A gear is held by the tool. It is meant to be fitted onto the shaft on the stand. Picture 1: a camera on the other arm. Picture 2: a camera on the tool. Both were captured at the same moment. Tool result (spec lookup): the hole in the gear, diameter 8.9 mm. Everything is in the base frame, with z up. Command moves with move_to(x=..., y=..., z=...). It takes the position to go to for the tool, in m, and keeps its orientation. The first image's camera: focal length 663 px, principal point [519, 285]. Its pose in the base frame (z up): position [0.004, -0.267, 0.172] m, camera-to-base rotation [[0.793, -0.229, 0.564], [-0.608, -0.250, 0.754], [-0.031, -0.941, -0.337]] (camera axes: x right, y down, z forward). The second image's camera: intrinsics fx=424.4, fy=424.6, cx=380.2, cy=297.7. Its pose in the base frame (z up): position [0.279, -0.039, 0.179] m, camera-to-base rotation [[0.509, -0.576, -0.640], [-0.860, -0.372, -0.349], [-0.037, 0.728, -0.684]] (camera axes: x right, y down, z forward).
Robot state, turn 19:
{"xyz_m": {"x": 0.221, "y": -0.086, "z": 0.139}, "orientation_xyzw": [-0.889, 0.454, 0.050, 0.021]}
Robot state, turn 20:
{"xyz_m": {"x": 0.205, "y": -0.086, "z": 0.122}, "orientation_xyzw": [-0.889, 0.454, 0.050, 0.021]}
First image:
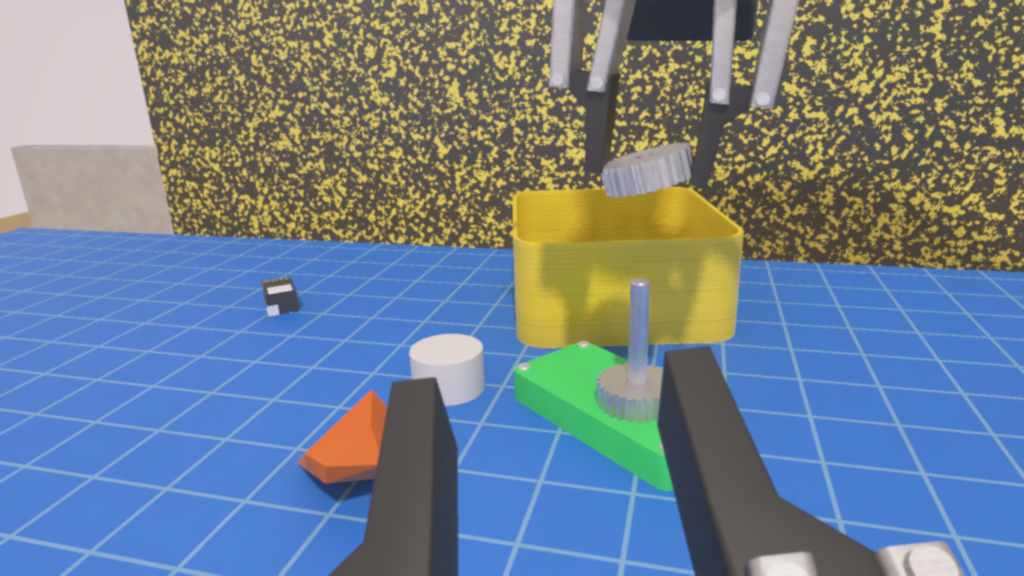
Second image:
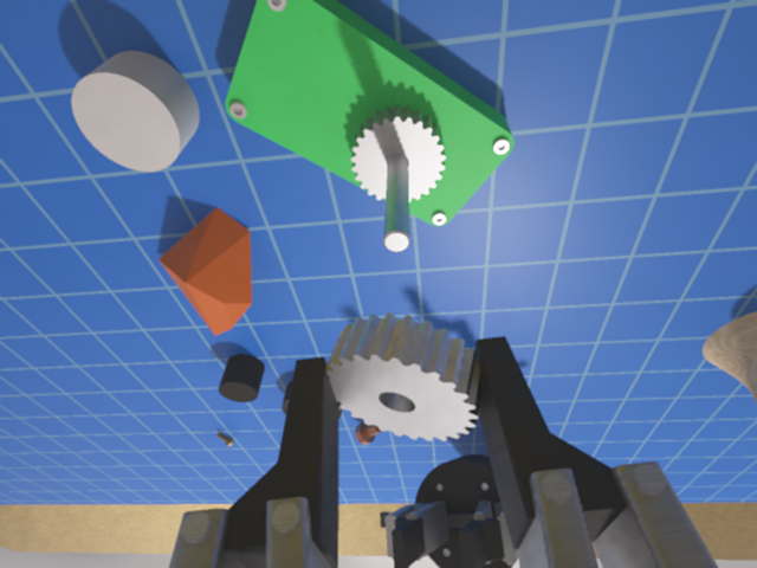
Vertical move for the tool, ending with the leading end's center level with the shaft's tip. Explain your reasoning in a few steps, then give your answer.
Now at {"x": 0.205, "y": -0.086, "z": 0.122}
Move by {"x": 0.000, "y": 0.000, "z": -0.043}
x: 0.205 + 0.000 = 0.205
y: -0.086 + 0.000 = -0.086
z: 0.122 - 0.043 = 0.079
Answer: move_to(x=0.205, y=-0.086, z=0.079)
